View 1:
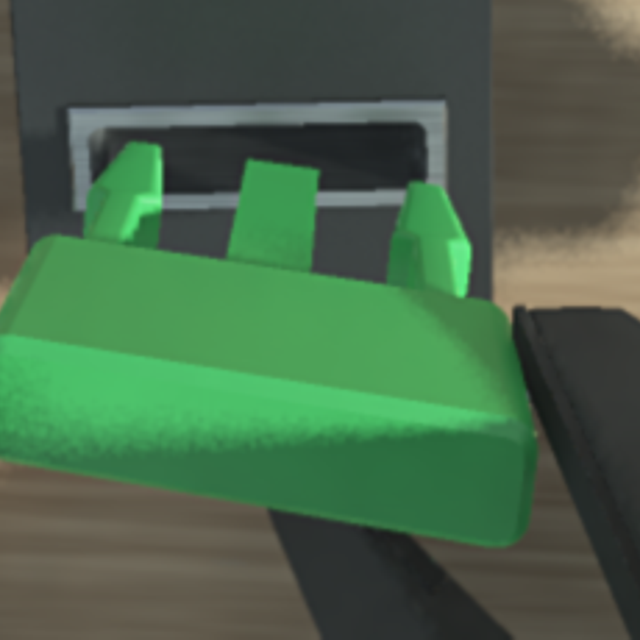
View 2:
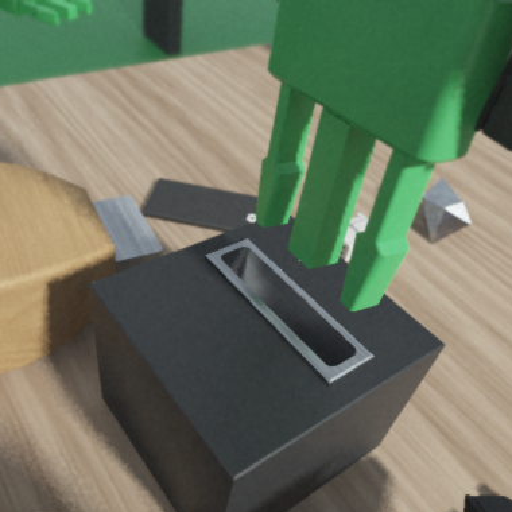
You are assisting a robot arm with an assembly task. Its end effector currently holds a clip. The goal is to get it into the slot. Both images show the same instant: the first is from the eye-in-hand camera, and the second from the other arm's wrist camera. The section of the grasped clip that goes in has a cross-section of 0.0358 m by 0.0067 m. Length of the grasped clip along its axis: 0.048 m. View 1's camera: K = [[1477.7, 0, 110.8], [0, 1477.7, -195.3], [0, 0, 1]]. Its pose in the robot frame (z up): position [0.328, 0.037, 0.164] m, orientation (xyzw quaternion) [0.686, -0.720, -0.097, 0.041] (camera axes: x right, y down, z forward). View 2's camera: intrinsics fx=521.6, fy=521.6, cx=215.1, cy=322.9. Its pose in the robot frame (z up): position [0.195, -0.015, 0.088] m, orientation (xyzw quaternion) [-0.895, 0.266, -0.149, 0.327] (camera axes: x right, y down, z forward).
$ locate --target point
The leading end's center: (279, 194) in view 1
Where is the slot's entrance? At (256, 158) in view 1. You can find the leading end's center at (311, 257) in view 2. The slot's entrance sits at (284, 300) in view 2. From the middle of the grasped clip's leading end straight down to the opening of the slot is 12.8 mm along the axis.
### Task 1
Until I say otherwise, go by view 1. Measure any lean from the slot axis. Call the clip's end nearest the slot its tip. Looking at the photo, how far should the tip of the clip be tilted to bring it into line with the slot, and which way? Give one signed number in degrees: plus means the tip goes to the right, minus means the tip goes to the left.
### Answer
-4.8°
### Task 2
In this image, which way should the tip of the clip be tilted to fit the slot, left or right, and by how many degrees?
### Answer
Left, 4.8 degrees
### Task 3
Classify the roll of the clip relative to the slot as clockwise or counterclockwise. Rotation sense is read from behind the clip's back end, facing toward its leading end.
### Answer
clockwise
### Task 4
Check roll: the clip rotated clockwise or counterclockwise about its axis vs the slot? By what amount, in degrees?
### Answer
clockwise, 7.5°
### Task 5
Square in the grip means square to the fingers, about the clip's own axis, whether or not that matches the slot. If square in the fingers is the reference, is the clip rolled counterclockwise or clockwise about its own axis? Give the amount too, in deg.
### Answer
clockwise, 8.2°
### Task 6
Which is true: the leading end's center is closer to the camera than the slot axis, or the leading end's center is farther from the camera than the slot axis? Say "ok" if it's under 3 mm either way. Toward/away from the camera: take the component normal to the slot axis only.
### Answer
ok
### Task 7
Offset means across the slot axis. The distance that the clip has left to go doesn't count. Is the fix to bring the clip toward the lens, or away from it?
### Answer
Away from the lens, 1.9 mm.
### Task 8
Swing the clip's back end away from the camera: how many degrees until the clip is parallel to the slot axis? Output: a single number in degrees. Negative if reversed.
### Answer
5.4
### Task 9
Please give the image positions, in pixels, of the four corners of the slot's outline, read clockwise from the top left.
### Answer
(87, 127), (427, 120), (428, 190), (91, 196)
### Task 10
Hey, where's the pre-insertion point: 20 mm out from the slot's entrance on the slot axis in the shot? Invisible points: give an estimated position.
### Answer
(261, 247)
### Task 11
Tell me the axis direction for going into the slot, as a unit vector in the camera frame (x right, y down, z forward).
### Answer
[0.07, -0.20, 0.98]
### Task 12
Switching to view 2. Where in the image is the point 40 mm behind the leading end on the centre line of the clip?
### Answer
(376, 26)
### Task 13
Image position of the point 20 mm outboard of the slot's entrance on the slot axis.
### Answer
(304, 225)
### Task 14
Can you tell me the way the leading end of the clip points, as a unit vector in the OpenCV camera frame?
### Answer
[-0.12, 0.75, 0.65]
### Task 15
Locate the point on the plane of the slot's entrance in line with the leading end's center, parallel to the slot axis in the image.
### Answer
(297, 303)
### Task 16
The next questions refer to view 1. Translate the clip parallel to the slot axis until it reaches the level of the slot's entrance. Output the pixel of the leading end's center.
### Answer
(275, 141)
